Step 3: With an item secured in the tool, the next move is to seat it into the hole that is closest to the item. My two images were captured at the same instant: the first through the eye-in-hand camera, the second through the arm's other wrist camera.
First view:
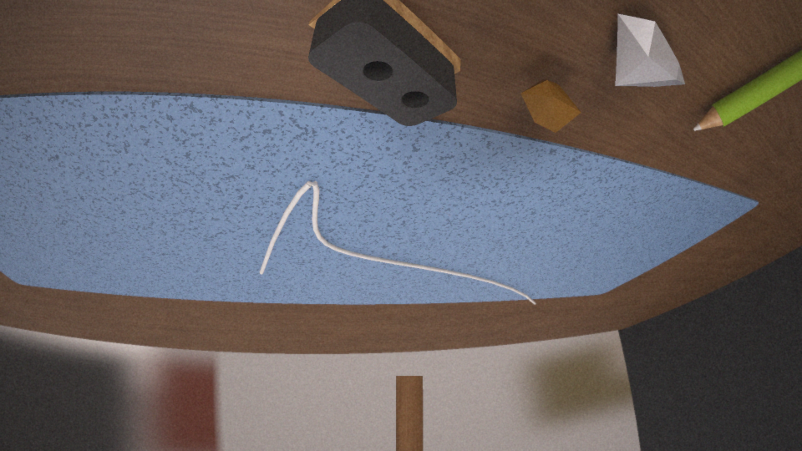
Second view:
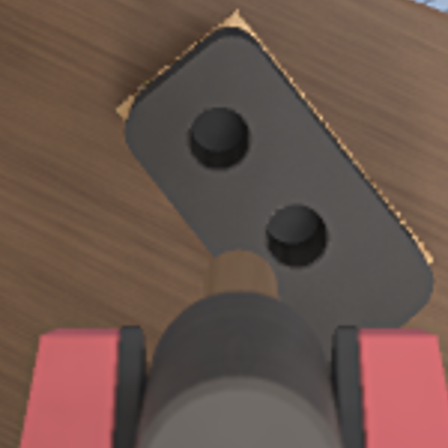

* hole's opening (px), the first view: (415,100)
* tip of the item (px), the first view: (409,375)
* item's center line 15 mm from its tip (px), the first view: (409,437)
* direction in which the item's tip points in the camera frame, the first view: [0.00, -0.93, 0.36]
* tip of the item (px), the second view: (238,289)
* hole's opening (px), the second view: (219,138)
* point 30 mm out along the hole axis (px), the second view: (220,184)
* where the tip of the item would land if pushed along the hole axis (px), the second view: (229,130)
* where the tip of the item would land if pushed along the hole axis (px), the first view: (410,102)

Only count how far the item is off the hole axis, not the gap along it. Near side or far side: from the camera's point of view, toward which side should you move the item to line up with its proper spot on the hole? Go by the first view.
Near side

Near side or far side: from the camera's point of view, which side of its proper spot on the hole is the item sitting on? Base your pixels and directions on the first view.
Far side

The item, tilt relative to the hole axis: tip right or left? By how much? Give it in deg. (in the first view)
left, 1 degree

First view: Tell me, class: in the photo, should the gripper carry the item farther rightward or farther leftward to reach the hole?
It should carry it farther rightward.

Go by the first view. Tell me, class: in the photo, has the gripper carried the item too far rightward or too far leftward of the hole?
It has carried it too far leftward.
